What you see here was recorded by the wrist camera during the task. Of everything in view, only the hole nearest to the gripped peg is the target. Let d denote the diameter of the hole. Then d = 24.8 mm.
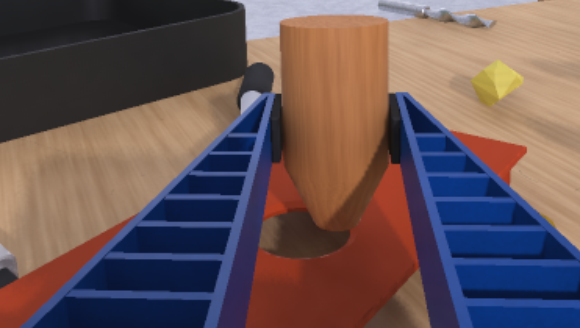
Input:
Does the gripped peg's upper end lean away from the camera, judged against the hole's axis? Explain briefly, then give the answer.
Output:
If it were straight, the gripped peg would be seen about 61° from end-on
It's seen about 67° from end-on
Its upper end leans 67 - 61 = 6° away from the camera, so its tip points towards the camera
So: yes
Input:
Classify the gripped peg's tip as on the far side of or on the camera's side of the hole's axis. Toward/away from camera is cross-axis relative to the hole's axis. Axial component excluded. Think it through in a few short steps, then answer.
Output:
Tip at x=336, y=222, hole at x=301, y=227
Gap along the axis ≈ 6.7 mm
Pushed straight in, it lands at x=337, y=247
Its miss has a component of 19.5 px towards the camera
Scale that way ≈ 2.14 px/mm
Offset = 19.5 / 2.14 = 9.1 mm
So: camera's side
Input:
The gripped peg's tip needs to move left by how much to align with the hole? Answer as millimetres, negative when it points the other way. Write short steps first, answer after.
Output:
Tip at x=336, y=222, hole at x=301, y=227
Gap along the axis ≈ 6.7 mm
Pushed straight in, it lands at x=337, y=247
Its miss has a component of 35.5 px right
Scale that way ≈ 4.06 px/mm
Offset = 35.5 / 4.06 = 8.7 mm
So: 8.7
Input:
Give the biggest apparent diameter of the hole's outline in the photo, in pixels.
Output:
98 px
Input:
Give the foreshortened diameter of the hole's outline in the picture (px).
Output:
50 px
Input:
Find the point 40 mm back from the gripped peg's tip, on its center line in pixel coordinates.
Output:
x=334, y=56
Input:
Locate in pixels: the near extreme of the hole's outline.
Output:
x=300, y=254
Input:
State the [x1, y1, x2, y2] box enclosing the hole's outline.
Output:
[252, 204, 350, 254]
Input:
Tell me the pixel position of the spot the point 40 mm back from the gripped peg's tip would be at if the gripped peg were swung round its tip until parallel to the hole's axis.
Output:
x=334, y=60
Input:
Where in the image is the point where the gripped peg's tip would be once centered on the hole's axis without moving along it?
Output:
x=300, y=203
